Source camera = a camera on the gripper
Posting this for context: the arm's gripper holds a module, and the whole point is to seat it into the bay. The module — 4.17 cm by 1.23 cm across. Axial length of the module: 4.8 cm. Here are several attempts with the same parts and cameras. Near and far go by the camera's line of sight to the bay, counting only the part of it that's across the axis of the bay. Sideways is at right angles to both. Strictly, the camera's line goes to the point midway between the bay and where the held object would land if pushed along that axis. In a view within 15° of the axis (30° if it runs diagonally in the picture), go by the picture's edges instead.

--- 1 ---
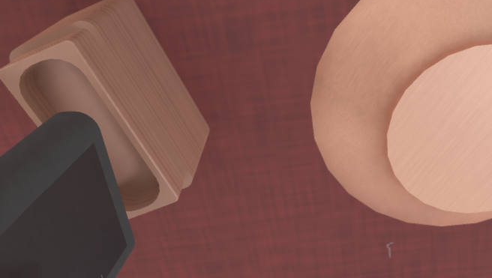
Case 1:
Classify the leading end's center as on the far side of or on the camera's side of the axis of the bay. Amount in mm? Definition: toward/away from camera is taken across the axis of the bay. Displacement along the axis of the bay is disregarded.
far side, 3.8 mm

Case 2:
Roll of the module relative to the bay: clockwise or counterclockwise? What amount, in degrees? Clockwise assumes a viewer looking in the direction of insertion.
clockwise, 18°

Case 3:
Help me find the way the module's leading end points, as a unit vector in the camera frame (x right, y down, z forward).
[0.09, -0.42, 0.90]

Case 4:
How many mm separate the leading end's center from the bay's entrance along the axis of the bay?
8.8 mm

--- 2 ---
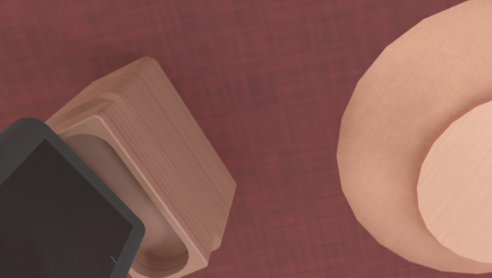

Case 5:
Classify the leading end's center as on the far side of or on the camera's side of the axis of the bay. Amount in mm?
camera's side, 2.1 mm

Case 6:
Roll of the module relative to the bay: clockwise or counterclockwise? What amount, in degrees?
counterclockwise, 5°

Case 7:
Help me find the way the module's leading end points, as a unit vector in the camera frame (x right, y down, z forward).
[-0.03, -0.43, 0.90]

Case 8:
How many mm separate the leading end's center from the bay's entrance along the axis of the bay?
1.2 mm

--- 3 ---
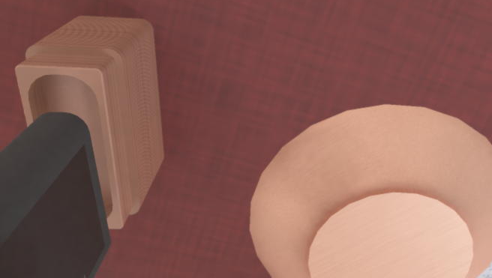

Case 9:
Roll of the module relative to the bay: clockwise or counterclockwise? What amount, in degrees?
counterclockwise, 2°

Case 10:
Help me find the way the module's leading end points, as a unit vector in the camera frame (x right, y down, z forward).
[-0.03, -0.42, 0.91]

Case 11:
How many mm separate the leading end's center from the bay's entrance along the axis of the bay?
12.7 mm

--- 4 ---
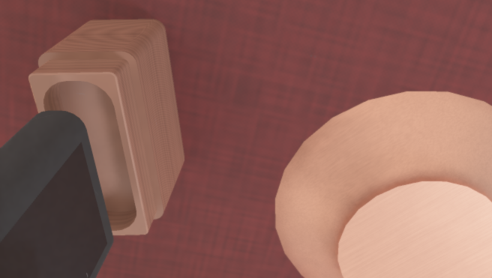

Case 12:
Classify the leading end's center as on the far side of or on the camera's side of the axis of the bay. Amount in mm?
0.0 mm

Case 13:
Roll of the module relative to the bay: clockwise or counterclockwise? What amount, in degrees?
0°

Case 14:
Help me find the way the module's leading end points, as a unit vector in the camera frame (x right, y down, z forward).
[-0.03, -0.43, 0.90]

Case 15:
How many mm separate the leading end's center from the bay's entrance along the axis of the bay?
9.5 mm

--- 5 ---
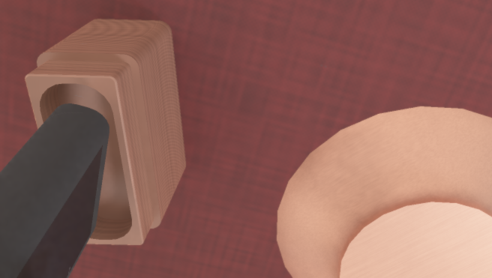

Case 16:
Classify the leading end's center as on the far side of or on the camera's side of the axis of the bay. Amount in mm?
camera's side, 1.6 mm

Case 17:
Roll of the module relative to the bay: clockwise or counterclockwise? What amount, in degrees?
clockwise, 18°

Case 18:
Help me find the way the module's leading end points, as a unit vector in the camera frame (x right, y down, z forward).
[0.01, -0.53, 0.85]

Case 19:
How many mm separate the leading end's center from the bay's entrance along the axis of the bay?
4.5 mm

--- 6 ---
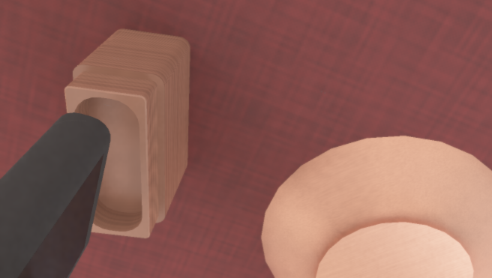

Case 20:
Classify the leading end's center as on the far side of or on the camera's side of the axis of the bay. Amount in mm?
camera's side, 6.3 mm

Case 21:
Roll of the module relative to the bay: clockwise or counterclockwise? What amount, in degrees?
clockwise, 12°

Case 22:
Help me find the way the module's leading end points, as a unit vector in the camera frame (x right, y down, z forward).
[-0.03, -0.43, 0.90]

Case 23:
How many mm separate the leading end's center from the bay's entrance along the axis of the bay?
16.6 mm
